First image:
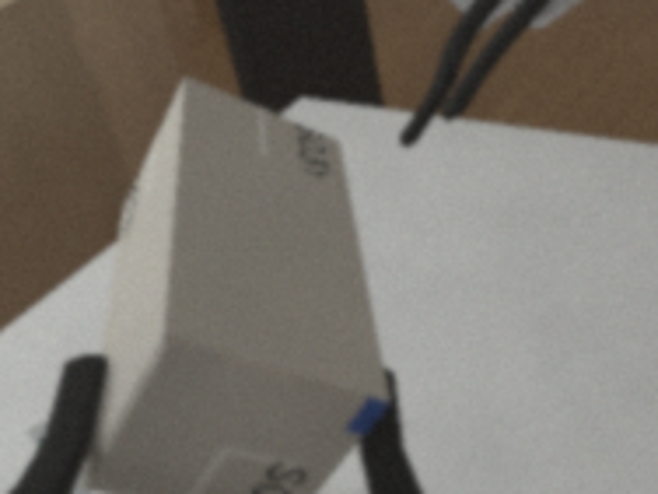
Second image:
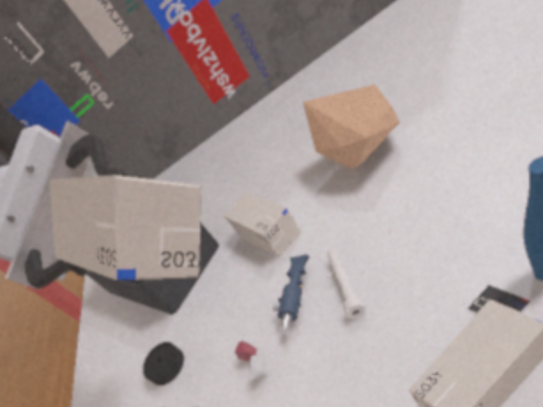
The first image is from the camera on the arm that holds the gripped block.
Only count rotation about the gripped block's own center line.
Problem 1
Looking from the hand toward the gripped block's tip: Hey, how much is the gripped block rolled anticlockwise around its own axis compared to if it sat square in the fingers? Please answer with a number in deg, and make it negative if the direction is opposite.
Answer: -24
